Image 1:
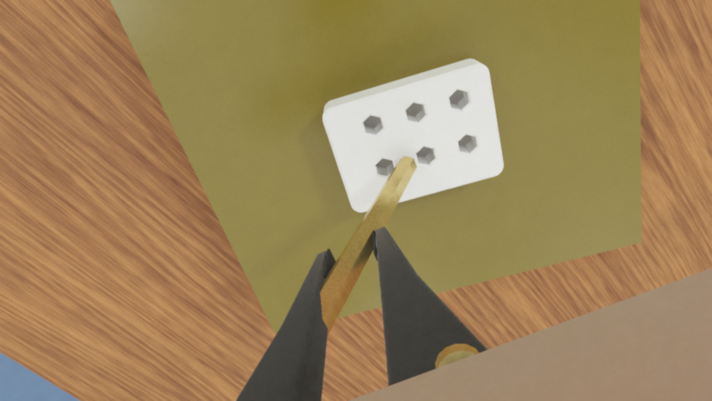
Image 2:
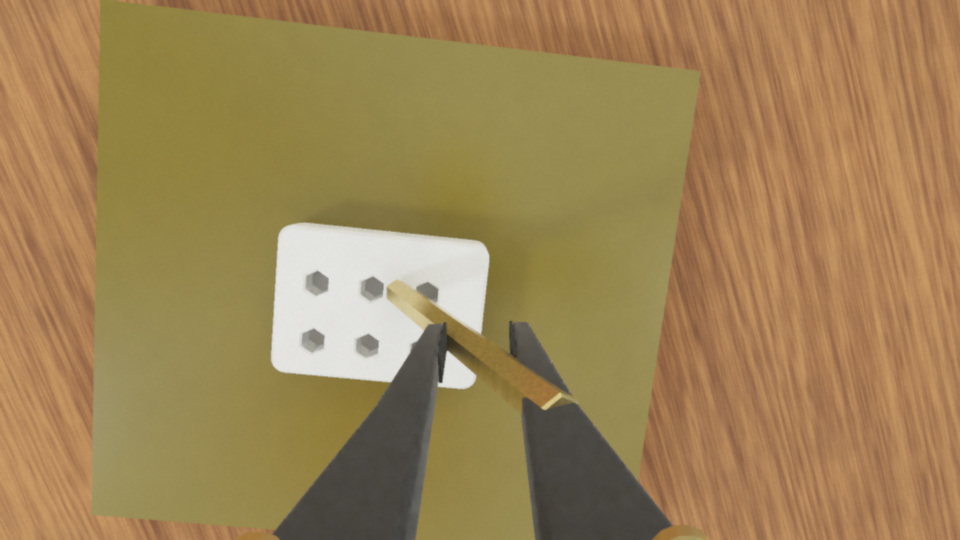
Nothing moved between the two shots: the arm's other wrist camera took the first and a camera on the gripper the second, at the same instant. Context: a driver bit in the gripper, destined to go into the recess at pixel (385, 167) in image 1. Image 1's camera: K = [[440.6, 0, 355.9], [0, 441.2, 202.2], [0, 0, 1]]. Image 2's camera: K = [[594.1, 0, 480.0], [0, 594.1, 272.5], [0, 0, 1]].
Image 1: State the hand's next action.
Tilt the driver bit's back end 22° to the right, pivoting on its tip. Roll it 7° clockwise, as seen from its back end. Shift the driver bit 0.79 cm to the left. Then slide it straight in.
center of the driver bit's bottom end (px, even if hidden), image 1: (407, 164)
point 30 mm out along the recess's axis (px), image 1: (393, 206)
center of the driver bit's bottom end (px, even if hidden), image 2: (397, 291)
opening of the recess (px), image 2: (426, 294)
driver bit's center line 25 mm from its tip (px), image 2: (426, 313)
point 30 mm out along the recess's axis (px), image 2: (418, 319)
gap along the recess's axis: 0.12 cm
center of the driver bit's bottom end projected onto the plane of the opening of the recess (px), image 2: (397, 290)
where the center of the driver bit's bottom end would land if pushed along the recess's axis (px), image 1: (407, 162)
